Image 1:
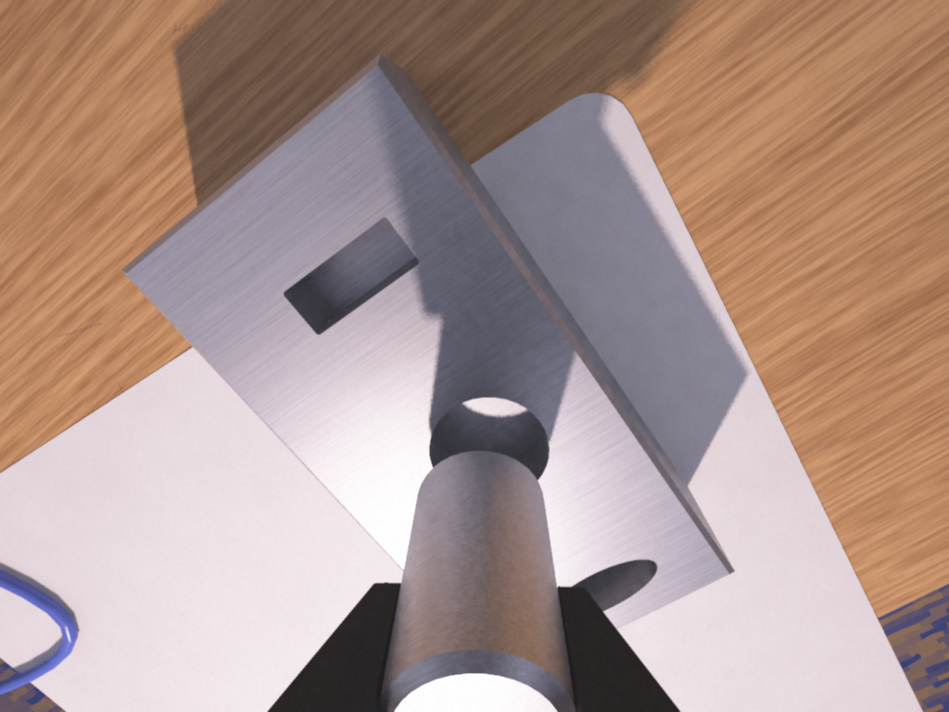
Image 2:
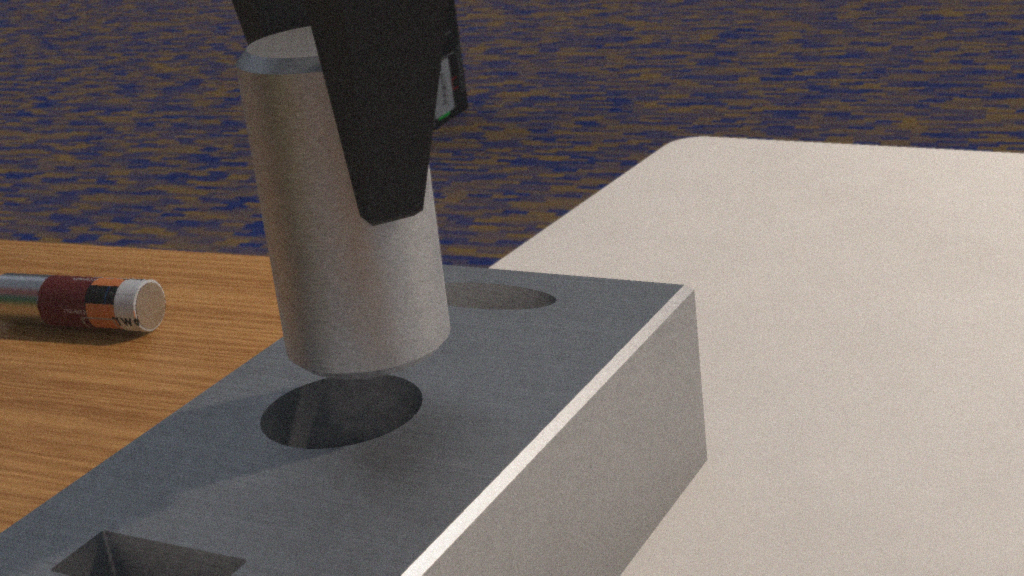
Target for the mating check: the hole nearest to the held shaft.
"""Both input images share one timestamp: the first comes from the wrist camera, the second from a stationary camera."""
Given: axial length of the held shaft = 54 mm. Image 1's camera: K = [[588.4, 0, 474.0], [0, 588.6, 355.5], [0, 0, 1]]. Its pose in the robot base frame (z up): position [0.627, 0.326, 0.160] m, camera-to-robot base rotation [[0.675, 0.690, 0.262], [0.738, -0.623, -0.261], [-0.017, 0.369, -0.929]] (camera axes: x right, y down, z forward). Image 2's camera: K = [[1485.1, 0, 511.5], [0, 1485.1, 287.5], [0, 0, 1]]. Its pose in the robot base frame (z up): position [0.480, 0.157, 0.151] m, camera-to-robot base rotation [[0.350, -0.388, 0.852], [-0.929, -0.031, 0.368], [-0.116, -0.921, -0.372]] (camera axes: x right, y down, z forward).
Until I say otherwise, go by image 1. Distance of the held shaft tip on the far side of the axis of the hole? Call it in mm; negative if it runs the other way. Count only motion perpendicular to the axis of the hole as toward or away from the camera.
6

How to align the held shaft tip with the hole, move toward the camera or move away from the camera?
Toward

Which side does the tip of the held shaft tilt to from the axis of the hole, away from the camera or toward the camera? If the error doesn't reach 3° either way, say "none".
none

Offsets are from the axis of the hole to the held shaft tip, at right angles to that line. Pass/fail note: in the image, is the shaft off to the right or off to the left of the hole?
Off to the left

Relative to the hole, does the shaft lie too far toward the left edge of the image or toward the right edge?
It lies too far toward the left edge.

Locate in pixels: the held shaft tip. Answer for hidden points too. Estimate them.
(480, 500)

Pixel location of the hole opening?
(489, 451)

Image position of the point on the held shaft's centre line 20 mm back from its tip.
(479, 564)

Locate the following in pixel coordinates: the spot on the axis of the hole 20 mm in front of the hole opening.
(489, 503)

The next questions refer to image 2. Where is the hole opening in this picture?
(341, 409)

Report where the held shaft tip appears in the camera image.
(370, 348)

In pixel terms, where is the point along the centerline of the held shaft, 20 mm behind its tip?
(353, 239)

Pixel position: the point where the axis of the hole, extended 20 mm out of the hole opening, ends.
(322, 303)

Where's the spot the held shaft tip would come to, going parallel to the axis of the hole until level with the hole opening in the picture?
(379, 402)

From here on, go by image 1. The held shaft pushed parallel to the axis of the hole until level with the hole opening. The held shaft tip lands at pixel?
(480, 474)

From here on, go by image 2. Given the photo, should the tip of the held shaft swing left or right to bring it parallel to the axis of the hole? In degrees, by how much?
1° right

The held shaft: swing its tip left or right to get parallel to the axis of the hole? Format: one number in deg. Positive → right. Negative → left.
1
